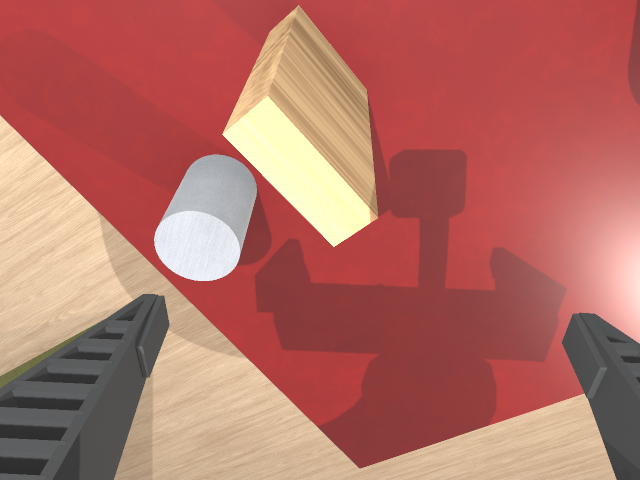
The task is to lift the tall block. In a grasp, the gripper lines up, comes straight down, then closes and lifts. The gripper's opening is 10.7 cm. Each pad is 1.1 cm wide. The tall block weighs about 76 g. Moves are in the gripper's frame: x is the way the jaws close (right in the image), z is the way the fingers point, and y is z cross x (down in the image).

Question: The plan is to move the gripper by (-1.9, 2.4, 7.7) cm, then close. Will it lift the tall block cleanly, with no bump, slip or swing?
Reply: No.

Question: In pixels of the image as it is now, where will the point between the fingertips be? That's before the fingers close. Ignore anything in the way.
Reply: (309, 230)
